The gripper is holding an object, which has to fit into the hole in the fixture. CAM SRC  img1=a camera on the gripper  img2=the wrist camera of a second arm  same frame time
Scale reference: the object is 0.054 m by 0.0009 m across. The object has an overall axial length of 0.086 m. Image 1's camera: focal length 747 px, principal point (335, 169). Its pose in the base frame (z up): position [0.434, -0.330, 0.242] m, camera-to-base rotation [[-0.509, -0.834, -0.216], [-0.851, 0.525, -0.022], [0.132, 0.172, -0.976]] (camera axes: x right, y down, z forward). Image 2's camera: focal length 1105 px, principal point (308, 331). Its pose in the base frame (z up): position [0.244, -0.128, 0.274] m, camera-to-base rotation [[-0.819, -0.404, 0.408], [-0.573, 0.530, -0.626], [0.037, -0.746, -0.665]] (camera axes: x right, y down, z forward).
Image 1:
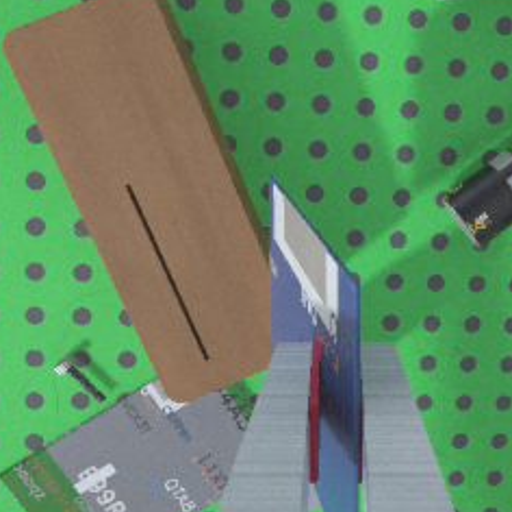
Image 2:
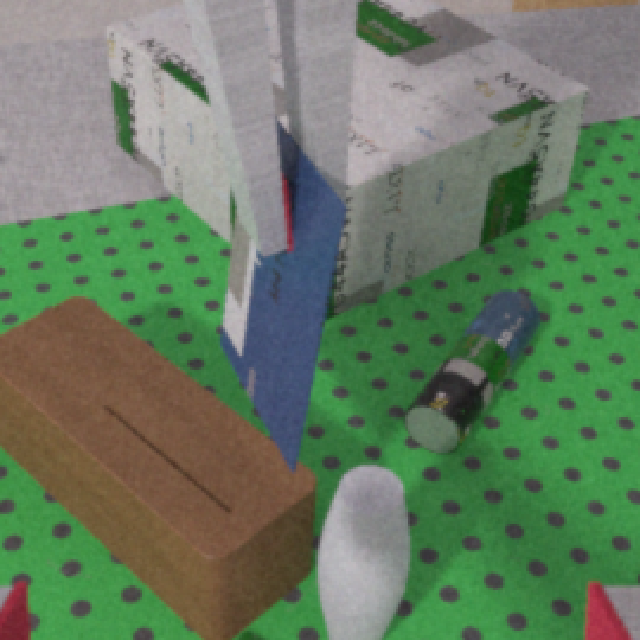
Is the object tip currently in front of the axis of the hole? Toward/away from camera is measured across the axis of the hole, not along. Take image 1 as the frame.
yes

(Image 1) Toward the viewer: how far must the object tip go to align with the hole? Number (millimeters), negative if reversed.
-4.1

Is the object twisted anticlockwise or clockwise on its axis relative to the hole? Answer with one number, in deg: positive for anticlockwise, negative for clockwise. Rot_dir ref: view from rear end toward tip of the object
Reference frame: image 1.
-21

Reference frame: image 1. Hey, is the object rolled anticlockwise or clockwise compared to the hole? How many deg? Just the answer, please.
clockwise, 21°

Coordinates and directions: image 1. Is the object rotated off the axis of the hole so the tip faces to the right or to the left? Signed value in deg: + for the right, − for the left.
-6

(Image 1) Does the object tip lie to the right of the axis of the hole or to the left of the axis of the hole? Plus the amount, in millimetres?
right, 27.7 mm
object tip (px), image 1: (272, 274)
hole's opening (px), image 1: (168, 274)
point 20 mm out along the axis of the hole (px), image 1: (161, 299)
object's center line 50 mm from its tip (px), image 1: (310, 352)
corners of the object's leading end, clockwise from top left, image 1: (268, 180), (272, 180), (275, 363), (272, 363)
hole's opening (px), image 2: (164, 456)
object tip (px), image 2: (255, 405)
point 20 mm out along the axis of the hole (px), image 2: (161, 406)
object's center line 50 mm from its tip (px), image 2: (277, 265)
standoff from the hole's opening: 8.1 mm
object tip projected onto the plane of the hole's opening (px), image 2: (255, 425)
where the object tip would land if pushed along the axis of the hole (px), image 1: (270, 265)

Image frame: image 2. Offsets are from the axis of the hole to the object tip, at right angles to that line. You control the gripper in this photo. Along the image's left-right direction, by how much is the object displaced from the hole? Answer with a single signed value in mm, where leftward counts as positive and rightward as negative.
-25.9 mm

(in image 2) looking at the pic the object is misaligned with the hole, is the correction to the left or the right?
to the left

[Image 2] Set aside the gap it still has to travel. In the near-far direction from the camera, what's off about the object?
It's too far from the camera.

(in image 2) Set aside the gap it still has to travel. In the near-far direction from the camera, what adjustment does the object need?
Move it nearer the camera.
